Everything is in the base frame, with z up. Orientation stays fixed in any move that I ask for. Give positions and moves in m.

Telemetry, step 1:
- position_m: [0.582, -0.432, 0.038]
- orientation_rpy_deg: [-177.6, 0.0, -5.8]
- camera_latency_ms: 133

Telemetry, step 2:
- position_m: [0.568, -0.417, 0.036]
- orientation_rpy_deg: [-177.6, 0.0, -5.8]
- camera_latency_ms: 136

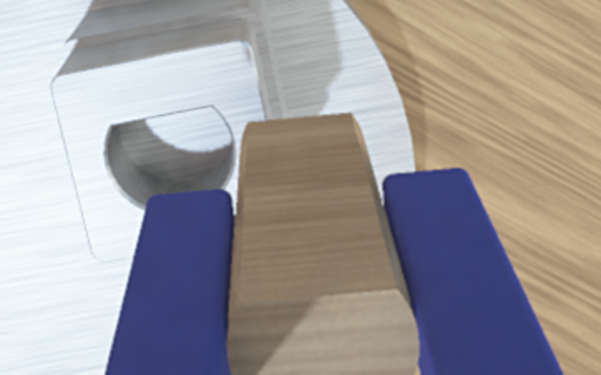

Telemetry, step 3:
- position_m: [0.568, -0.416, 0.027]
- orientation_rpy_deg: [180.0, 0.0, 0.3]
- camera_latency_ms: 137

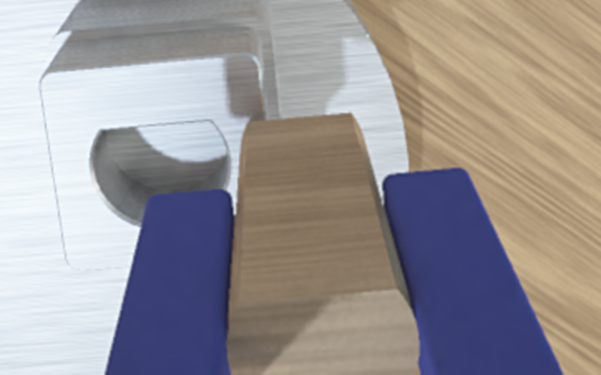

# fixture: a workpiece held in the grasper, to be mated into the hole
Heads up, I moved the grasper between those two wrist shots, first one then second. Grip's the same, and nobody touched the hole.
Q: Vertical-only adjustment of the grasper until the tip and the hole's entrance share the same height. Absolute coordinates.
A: [0.568, -0.416, 0.027]
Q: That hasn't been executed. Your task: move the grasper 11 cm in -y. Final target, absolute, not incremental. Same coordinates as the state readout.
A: [0.568, -0.526, 0.027]
